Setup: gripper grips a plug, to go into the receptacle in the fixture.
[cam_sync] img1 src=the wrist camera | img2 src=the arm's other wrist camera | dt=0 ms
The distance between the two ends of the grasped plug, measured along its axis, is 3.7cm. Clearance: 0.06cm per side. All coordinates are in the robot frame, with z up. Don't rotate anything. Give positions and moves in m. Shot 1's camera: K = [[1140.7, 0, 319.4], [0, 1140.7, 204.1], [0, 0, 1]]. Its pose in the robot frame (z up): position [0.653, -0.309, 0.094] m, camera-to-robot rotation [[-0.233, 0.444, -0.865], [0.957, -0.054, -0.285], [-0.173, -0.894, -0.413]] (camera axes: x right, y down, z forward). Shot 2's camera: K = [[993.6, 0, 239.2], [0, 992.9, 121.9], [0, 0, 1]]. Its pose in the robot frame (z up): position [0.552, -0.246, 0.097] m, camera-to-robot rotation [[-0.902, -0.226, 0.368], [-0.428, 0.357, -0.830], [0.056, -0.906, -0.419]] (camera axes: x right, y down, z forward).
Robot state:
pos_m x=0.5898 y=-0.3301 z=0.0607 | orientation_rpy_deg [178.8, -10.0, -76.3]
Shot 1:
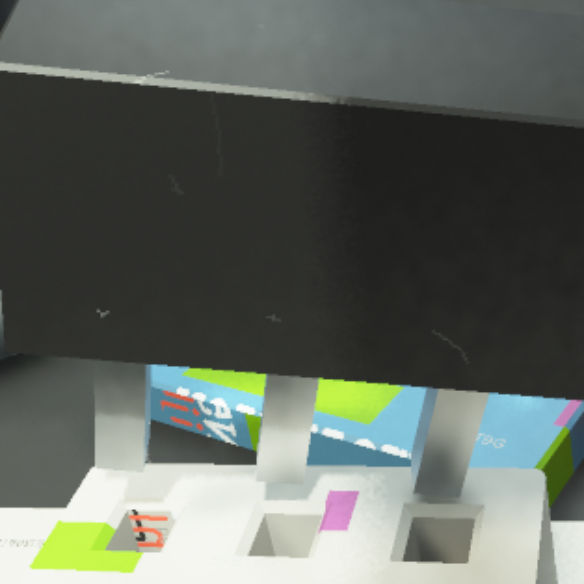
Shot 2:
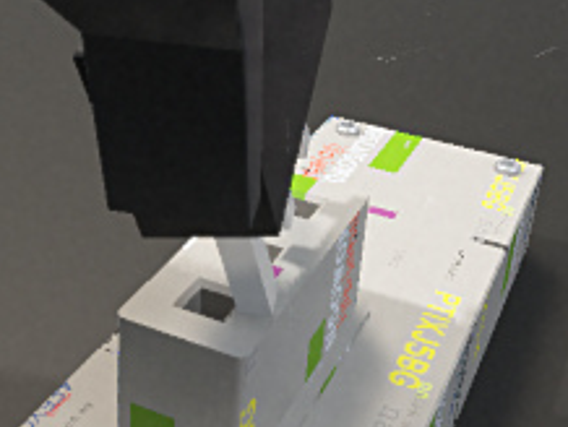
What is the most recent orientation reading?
[178.8, -10.0, -76.3]
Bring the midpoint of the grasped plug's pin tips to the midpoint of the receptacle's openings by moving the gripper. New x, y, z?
x=0.5919 y=-0.3301 z=0.0563
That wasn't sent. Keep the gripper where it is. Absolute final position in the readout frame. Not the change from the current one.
x=0.5898 y=-0.3301 z=0.0607
